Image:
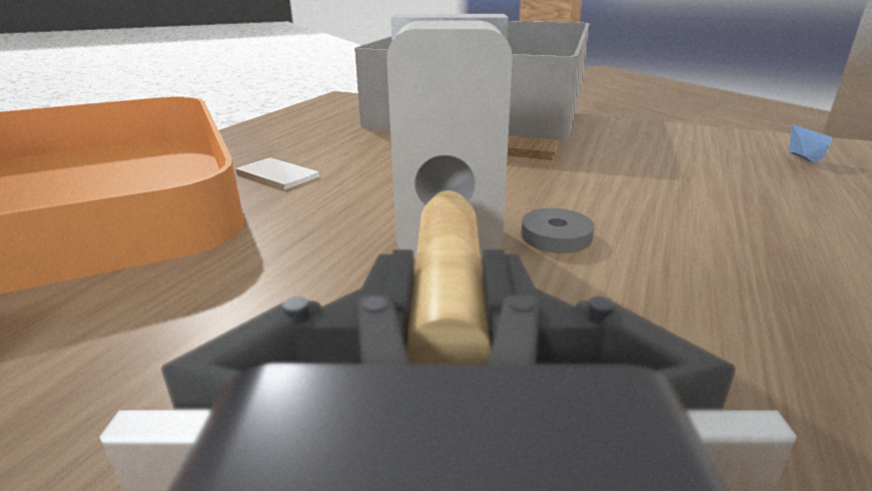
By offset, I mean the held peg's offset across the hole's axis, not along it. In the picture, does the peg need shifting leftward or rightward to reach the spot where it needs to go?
It needs shifting leftward.
